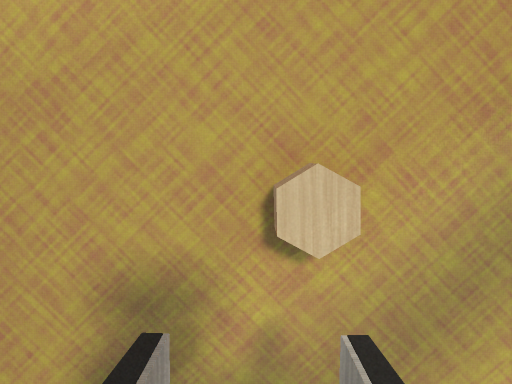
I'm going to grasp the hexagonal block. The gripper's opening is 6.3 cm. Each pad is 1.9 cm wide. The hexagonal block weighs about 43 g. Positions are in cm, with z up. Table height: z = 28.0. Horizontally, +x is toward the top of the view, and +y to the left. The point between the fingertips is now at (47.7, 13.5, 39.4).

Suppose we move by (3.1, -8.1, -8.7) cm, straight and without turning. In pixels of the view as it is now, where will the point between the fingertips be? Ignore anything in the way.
(388, 231)

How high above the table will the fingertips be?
2.7 cm

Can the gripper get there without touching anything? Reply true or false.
false
